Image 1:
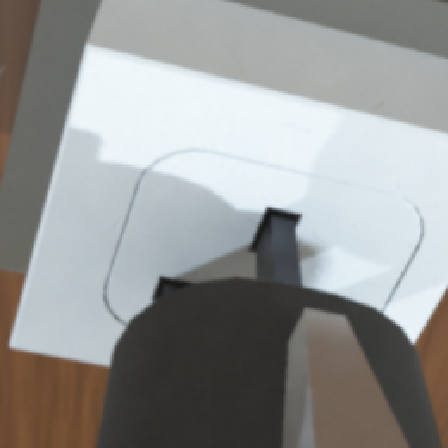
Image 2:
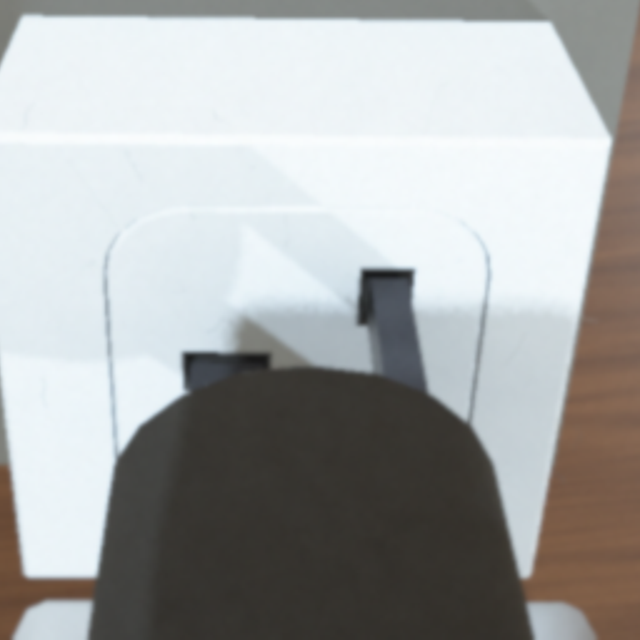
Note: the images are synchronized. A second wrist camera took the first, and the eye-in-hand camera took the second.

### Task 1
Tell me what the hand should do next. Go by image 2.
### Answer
It's lined up and straight, so push it straight in.
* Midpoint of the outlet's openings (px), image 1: x=260, y=266
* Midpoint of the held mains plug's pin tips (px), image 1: x=260, y=267
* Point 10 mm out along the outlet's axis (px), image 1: x=262, y=322
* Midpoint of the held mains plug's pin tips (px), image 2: x=295, y=372
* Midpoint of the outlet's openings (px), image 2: x=294, y=371
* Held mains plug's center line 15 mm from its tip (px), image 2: x=300, y=501
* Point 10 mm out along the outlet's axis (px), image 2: x=297, y=453
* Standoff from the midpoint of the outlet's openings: 0.2 mm
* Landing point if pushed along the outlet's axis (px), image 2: x=295, y=371
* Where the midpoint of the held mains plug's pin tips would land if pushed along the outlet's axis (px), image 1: x=260, y=266
